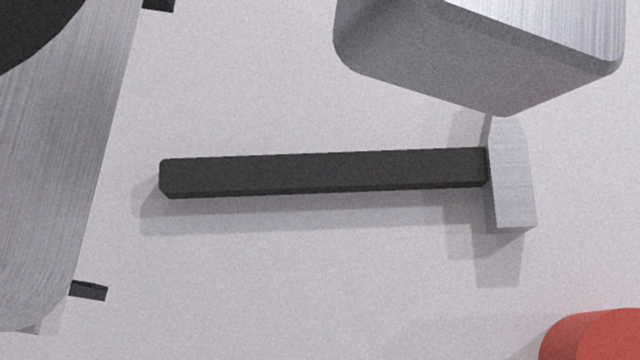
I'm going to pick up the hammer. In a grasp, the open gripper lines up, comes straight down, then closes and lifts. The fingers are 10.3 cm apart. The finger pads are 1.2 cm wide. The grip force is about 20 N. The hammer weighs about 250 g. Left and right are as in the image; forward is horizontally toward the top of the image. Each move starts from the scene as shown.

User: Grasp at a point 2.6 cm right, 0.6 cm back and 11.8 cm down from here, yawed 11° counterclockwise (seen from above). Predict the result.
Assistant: It swings in the fingers, since they grip too far from its center of mass.

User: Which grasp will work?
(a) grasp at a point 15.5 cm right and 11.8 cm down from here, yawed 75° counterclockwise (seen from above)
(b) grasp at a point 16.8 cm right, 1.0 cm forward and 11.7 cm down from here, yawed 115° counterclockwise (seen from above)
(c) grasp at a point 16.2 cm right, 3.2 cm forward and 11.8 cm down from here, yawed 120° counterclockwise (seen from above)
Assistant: (b)

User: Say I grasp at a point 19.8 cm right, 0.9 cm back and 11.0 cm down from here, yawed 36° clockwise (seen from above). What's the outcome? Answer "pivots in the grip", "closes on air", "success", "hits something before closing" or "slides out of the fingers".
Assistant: closes on air

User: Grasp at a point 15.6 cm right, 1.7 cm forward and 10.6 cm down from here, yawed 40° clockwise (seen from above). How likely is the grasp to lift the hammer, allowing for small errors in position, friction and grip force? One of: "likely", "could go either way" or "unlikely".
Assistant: could go either way

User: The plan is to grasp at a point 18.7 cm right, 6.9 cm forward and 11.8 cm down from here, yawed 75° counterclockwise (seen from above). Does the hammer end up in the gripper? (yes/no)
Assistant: no
